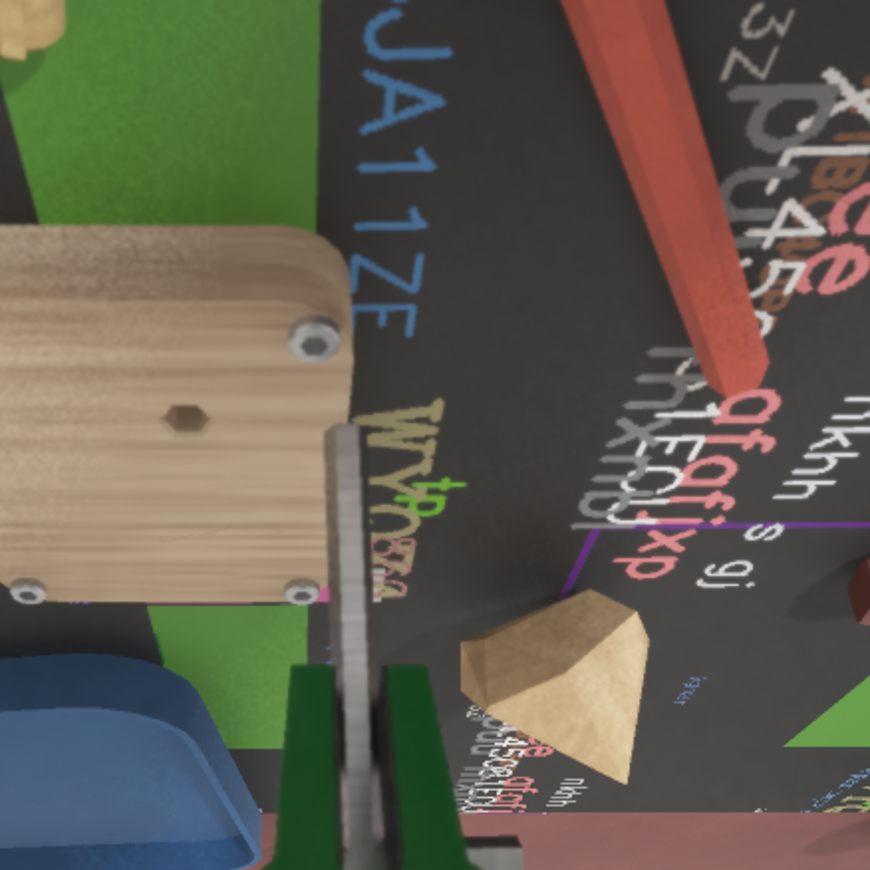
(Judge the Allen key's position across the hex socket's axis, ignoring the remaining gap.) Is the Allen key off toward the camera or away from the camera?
toward the camera

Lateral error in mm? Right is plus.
22.6 mm

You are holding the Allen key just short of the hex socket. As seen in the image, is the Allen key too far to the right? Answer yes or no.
Yes

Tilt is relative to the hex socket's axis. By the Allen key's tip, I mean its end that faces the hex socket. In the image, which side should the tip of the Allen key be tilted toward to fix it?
Right

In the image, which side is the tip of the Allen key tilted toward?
Left

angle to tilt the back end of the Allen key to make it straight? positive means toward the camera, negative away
+18°

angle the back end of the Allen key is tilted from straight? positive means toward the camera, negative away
-18°

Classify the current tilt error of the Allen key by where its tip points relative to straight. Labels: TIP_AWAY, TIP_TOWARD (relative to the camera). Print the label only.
TIP_TOWARD
